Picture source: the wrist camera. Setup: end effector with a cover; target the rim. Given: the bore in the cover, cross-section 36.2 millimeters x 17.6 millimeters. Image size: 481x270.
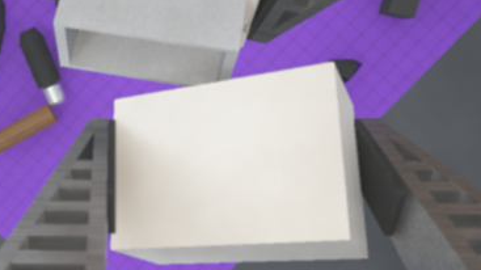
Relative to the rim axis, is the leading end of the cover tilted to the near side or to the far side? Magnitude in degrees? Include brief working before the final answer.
If it were straight, the cover would be seen about 62° from end-on
It's seen about 69° from end-on
Its tail end leans 69 - 62 = 7° to the far side, so its leading end points to the near side
=> near side, 7°

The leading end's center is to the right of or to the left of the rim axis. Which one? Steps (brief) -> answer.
Leading end at (232, 101), rim at (142, 59)
Gap along the axis ≈ 5.2 mm
Pushed straight on, it lands at (236, 78)
Its miss has a component of 95.0 px right
Scale that way ≈ 5.2 px/mm
Offset = 95.0 / 5.2 = 18.3 mm
=> right

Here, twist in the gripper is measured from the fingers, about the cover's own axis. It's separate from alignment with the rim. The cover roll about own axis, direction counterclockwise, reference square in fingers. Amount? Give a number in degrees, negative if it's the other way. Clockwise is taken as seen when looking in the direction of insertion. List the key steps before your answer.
Across its leading end, its midline runs from (138, 116) to (343, 84)
Square in the fingers, that would run from (128, 99) to (339, 103)
So it's rolled about 27° counterclockwise
=> 27

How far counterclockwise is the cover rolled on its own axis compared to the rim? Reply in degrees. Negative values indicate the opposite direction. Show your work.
Across its leading end, its midline runs from (138, 116) to (343, 84)
Matched to the rim, that would run from (128, 100) to (339, 103)
So it's rolled about 27° counterclockwise
=> 27

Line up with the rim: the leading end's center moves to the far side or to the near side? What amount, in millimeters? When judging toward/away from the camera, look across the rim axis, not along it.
near side, 1.8 mm

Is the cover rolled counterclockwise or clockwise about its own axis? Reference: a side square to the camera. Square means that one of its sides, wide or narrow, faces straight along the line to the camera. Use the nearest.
counterclockwise
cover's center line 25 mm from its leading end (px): (237, 232)
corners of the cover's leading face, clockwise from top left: (114, 98), (333, 60), (352, 104), (158, 131)
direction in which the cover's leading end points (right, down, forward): [0.04, -0.95, 0.31]
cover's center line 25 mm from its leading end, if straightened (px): (215, 226)
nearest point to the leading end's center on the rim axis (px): (138, 82)
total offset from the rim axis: 18.4 mm
